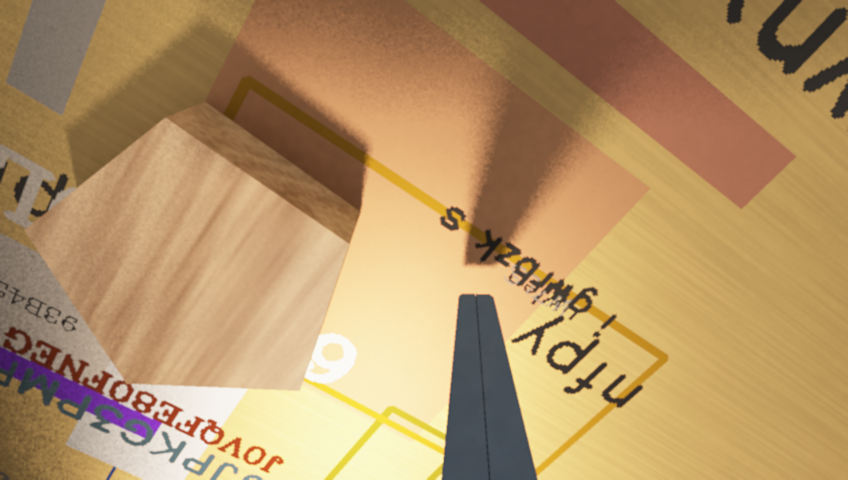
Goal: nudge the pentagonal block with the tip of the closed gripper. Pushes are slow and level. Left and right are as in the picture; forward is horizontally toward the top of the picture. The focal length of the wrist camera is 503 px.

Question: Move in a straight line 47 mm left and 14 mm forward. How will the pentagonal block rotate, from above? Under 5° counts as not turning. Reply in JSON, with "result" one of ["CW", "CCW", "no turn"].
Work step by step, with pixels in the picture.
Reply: The push goes from (474, 300) to (257, 241).
In the picture, it goes mostly left.
The center of mass is at (211, 264).
The push's line passes above the center of mass.
Pushing left, above the center of mass, turns it counterclockwise.
Answer: {"result": "CCW"}
